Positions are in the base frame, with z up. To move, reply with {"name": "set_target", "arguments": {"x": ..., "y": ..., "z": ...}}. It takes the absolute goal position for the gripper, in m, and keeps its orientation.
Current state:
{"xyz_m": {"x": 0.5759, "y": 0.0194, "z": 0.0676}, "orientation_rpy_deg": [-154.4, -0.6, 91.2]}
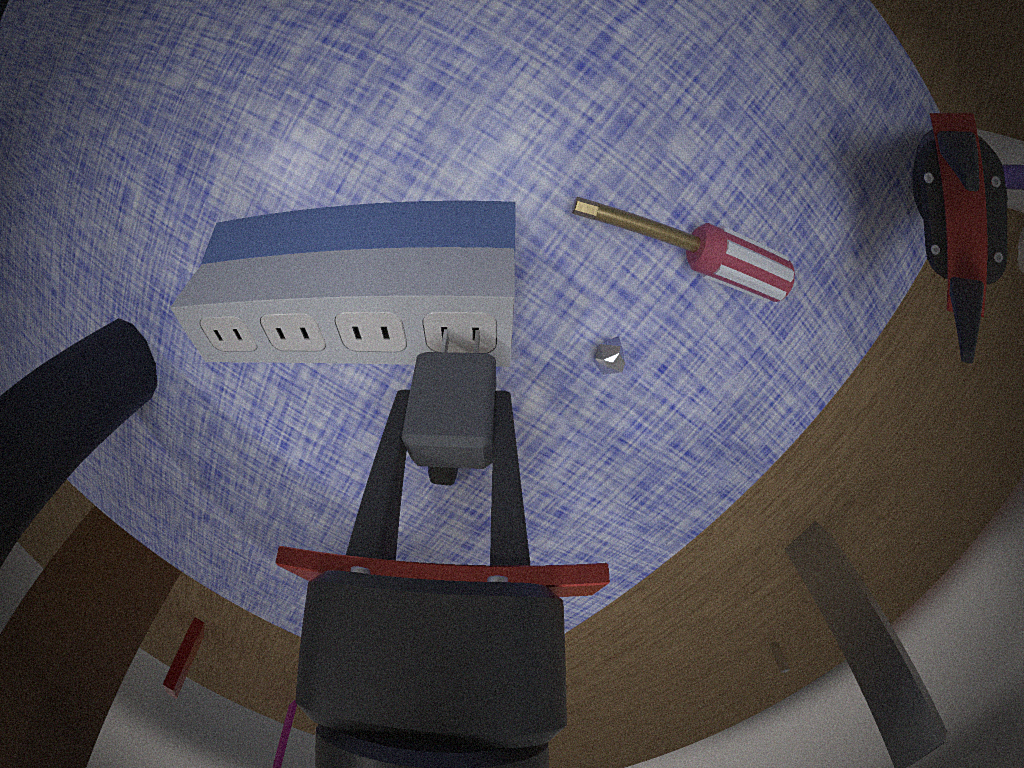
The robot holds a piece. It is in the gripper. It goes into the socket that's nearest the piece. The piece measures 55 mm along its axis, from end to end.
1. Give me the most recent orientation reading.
[-154.4, -0.6, 91.2]
